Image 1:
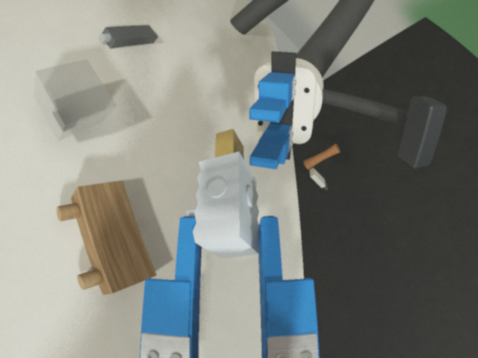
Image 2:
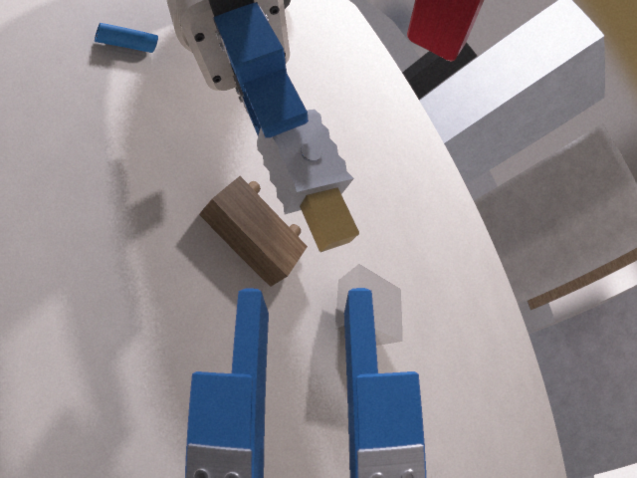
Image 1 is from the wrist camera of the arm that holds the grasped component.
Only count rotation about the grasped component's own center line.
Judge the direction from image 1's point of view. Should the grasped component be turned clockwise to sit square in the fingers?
yes

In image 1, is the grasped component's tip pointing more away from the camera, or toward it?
away
